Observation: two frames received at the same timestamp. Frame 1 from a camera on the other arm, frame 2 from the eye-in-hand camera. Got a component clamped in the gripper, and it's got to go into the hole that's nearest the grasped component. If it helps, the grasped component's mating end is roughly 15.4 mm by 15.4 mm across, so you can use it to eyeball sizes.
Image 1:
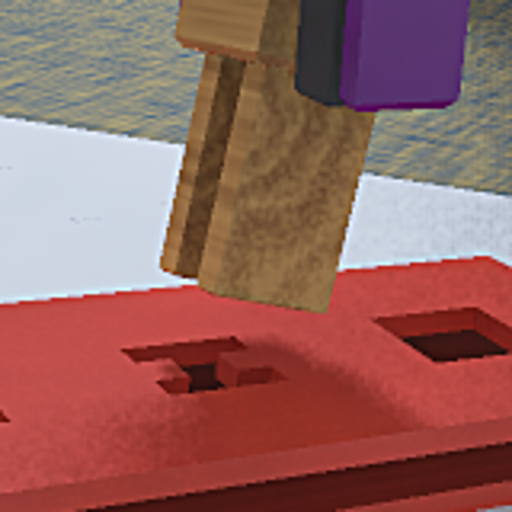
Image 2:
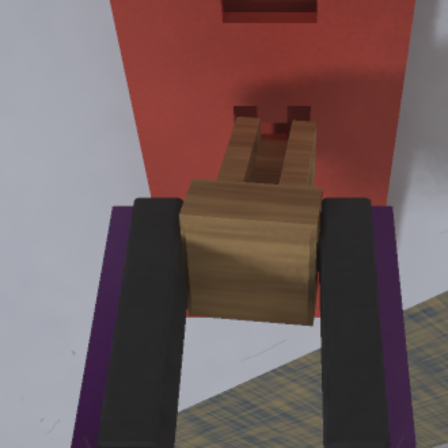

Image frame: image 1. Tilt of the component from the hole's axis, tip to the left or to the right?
left
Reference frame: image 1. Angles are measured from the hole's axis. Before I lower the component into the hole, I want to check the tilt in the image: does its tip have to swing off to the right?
Yes
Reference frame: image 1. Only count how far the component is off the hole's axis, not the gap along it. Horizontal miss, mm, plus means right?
4.0 mm
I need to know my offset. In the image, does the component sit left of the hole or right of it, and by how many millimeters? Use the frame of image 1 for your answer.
Right of it, 4.0 mm
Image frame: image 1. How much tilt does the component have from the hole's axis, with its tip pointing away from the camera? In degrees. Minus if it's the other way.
-12
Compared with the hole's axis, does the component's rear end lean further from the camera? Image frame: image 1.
yes
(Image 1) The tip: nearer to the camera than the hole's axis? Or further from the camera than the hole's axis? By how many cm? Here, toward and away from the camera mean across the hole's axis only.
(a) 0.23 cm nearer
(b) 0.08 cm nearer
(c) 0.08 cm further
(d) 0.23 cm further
c
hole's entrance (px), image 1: (203, 364)
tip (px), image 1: (241, 292)
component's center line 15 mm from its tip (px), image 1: (270, 167)
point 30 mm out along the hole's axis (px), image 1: (215, 118)
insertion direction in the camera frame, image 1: [-0.06, 0.90, 0.43]
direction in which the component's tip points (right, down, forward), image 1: [-0.23, 0.95, 0.23]
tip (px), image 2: (276, 152)
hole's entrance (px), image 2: (272, 133)
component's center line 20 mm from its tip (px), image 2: (263, 211)
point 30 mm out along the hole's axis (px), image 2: (270, 248)
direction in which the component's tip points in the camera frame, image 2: [0.11, -0.62, 0.78]
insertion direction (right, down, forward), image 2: [0.00, -0.80, 0.60]
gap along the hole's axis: 0.92 cm
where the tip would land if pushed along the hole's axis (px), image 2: (277, 119)
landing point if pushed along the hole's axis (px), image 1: (237, 363)
